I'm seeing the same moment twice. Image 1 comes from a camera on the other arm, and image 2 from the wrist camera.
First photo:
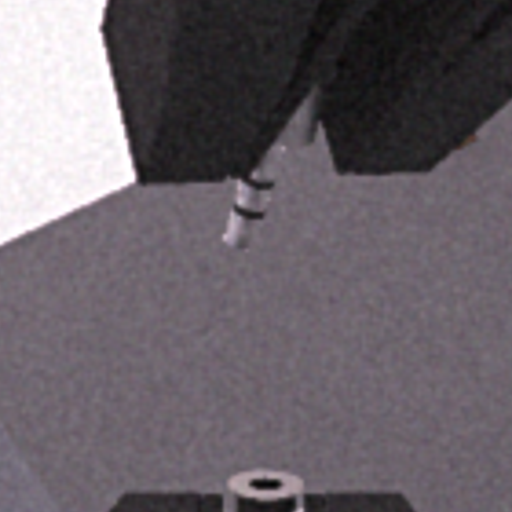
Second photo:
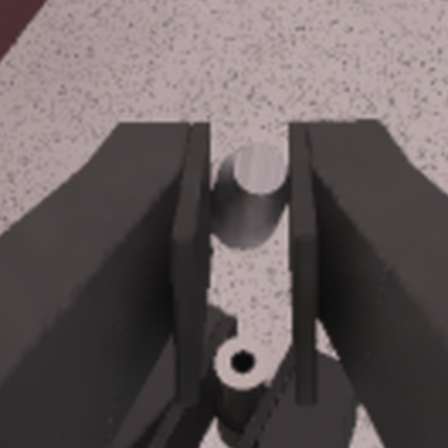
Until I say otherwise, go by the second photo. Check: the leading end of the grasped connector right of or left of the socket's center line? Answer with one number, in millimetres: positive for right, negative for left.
-0.3
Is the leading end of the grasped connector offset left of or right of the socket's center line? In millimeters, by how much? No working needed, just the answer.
Left, 0.3 mm
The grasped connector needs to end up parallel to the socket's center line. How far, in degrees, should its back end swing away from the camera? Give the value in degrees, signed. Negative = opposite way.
20
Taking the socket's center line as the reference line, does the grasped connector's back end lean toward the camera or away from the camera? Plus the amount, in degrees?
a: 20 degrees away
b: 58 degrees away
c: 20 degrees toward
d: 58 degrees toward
c
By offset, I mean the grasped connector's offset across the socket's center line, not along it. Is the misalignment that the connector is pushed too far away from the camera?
Yes
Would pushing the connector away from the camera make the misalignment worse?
Yes
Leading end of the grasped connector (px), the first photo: [239, 246]
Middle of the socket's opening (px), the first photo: [266, 484]
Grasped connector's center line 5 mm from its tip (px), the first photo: [250, 205]
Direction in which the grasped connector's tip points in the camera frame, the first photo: [-0.26, 0.80, 0.53]
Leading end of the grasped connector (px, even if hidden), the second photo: [234, 236]
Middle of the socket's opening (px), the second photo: [243, 362]
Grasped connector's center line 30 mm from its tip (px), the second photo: [253, 185]
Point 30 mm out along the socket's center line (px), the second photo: [238, 263]
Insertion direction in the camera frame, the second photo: [0.00, 0.65, 0.76]
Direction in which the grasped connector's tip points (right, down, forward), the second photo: [-0.10, 0.36, 0.93]
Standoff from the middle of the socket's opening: 25.5 mm
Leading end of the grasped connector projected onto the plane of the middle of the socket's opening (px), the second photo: [239, 321]
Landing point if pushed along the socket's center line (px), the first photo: [235, 465]
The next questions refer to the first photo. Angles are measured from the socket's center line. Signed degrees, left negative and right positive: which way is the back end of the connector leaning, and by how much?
+13°
